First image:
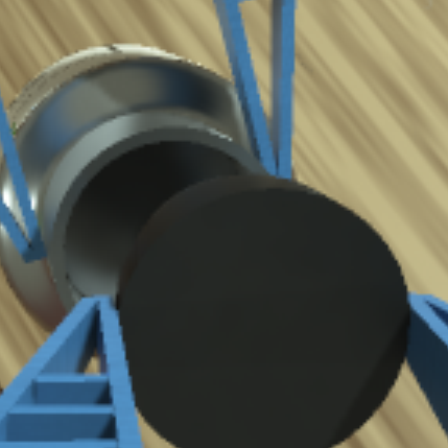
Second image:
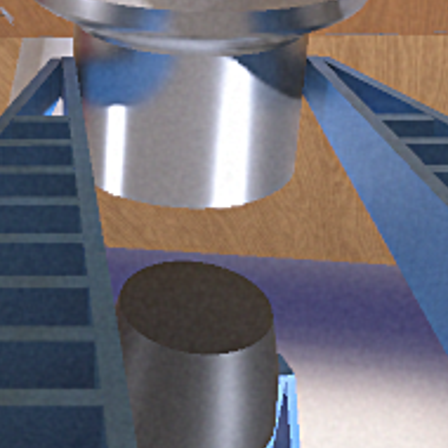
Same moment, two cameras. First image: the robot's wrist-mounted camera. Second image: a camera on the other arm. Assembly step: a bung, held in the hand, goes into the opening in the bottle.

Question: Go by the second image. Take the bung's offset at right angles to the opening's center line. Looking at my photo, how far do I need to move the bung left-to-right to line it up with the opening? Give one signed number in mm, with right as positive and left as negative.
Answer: -4.0 mm

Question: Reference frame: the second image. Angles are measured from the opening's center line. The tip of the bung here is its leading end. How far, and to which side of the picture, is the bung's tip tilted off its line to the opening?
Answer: 2° to the right

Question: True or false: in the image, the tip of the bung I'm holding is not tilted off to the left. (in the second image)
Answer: True

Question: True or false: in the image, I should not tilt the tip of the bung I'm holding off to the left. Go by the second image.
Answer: False

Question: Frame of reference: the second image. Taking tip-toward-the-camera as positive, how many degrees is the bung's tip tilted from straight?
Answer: 4 degrees

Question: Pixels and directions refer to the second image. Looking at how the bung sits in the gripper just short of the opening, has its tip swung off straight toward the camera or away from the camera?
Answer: Its tip has swung 4° toward the camera.
